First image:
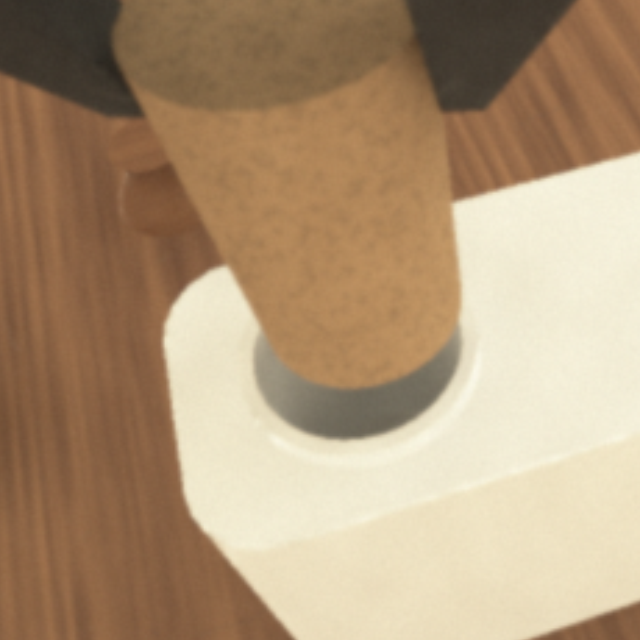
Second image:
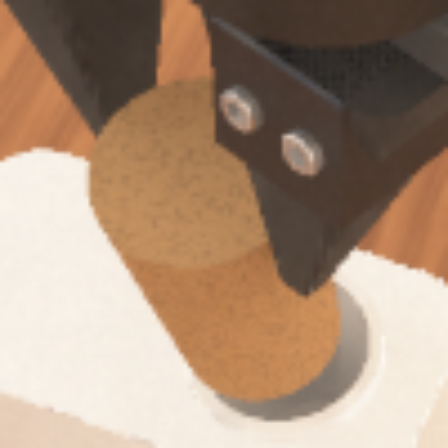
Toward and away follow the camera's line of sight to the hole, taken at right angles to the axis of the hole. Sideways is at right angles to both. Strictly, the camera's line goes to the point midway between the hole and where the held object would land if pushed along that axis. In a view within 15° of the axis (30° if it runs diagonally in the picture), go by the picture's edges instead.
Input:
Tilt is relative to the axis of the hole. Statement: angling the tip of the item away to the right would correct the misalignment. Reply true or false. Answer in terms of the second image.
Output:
false
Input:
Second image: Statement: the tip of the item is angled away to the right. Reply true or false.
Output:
true
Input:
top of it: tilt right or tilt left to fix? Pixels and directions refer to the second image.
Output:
right
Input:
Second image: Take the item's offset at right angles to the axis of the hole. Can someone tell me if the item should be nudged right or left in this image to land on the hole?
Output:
It should be nudged right.
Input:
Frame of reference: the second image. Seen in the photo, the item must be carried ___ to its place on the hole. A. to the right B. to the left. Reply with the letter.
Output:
A
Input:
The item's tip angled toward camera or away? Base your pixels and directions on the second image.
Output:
away
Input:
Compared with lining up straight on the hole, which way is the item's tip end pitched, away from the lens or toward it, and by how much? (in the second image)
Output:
Away from the lens, 3°
